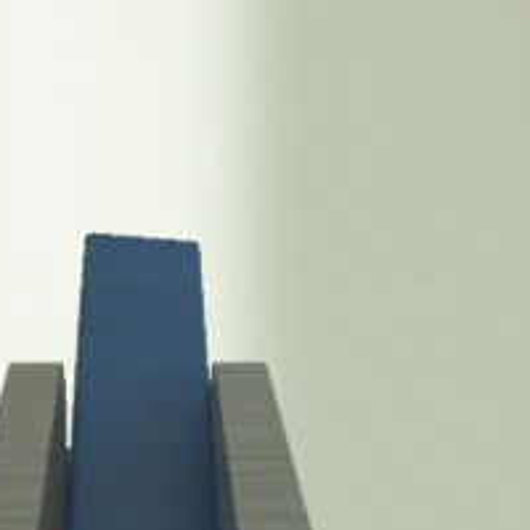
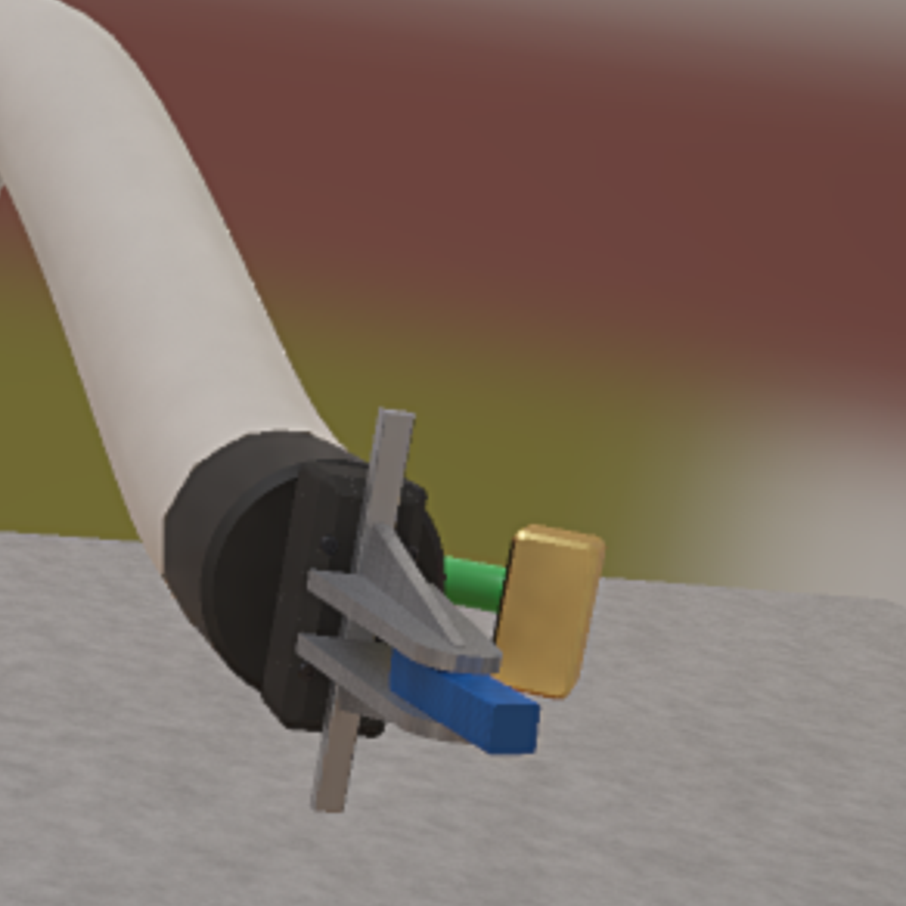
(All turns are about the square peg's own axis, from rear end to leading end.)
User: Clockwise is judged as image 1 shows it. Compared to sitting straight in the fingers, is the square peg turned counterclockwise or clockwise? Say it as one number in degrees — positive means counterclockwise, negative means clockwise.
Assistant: -5.3
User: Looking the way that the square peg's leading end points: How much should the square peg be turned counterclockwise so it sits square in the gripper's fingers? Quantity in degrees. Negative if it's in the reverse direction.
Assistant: 5.3
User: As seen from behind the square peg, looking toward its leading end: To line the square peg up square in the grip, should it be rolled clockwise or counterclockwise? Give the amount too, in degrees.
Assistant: counterclockwise, 5.3°
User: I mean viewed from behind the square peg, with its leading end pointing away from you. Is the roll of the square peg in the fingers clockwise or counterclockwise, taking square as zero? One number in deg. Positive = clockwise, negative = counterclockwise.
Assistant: 5.3
